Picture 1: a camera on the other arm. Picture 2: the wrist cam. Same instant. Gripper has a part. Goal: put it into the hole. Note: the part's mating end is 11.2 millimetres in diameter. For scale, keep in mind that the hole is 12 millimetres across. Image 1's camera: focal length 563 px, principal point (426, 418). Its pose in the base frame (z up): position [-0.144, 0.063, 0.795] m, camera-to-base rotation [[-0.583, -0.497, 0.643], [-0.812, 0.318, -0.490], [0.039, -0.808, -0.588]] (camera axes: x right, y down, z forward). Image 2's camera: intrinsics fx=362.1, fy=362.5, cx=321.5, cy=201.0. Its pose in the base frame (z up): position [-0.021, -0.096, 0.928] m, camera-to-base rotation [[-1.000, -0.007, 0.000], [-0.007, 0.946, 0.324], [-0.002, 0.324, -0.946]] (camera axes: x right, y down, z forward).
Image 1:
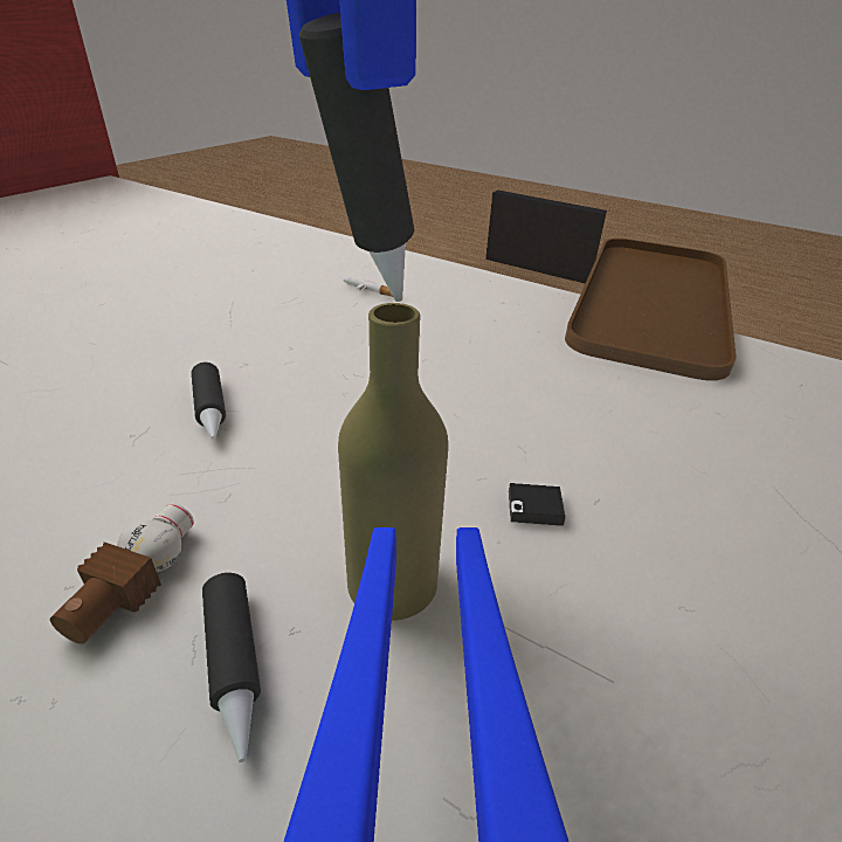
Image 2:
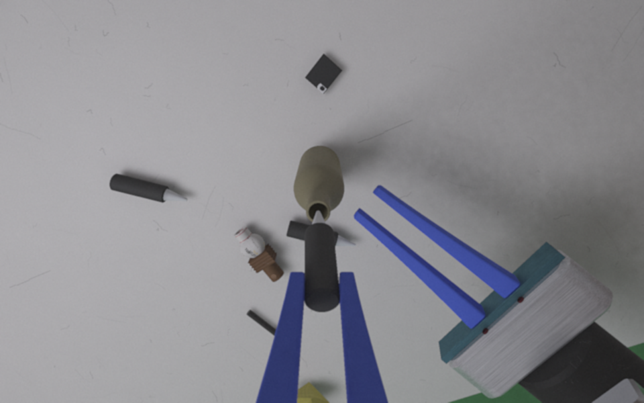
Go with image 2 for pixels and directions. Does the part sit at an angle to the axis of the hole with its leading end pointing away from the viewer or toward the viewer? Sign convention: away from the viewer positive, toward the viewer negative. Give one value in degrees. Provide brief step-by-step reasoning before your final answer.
If it were straight, the part would be seen about 21° from end-on
It's seen about 36° from end-on
Its tail end leans 36 - 21 = 15° away from the viewer, so its leading end points toward the viewer
=> -15

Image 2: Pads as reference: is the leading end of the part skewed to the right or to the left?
left

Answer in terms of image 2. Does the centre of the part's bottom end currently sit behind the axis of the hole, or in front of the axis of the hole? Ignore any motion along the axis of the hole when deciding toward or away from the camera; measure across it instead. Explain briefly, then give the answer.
Image 2: leading end at (318, 212), hole at (318, 212)
Image 1: leading end at (398, 299), hole at (394, 313)
Let g be the gap along the axis, d the offset away from image 2's camera, and s the offset to the right in image 2
s ≈ 0.0 mm
In image 2 it looks 0.0 mm out along the axis: 0.35 g + 0.94 d = 0.0
In image 1 it looks 3.8 mm out along the axis: 0.9 g - 0.23 d - 0.37 s = 3.8
Solving: g = 3.9 mm, d = -1.4 mm
=> in front
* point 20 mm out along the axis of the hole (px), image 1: (394, 244)
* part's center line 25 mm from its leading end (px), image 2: (319, 239)
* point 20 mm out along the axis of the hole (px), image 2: (317, 224)
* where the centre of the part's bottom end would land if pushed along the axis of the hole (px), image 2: (318, 209)
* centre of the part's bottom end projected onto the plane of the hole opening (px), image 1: (398, 312)
